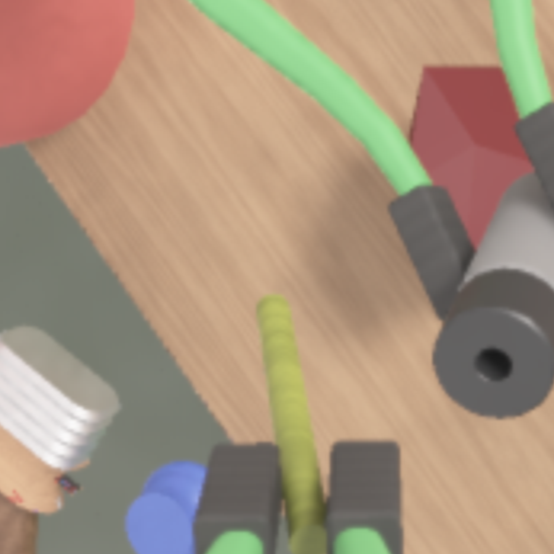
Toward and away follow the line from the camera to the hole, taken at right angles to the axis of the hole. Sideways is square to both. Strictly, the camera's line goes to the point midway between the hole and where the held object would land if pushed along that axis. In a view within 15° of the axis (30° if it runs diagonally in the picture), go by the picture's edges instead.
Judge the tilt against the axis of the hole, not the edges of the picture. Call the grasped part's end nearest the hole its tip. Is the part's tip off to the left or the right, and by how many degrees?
The left, 19°
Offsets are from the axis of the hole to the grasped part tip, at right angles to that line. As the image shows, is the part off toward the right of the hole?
No
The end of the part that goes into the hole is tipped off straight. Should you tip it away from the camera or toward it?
toward
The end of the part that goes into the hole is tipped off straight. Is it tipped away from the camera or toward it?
away
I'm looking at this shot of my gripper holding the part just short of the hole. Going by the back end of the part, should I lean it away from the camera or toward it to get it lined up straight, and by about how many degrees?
Away from the camera, 10°
